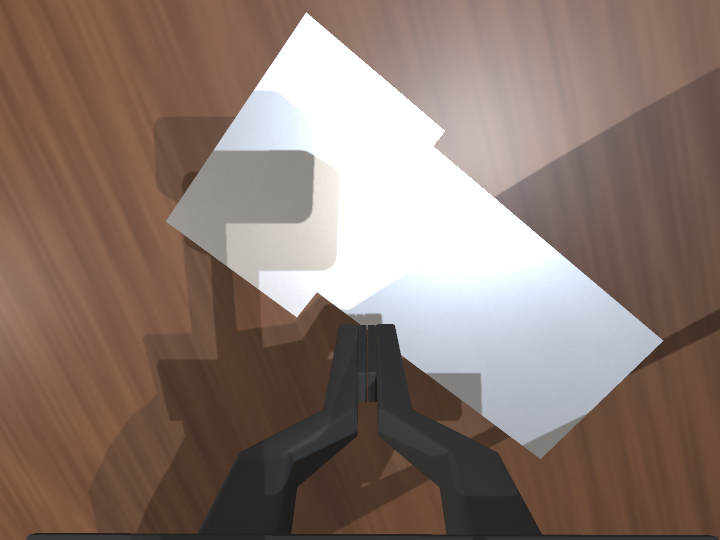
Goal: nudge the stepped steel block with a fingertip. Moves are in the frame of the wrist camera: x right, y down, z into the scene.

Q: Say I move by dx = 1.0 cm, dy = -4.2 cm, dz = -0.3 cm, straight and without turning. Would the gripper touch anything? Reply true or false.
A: true
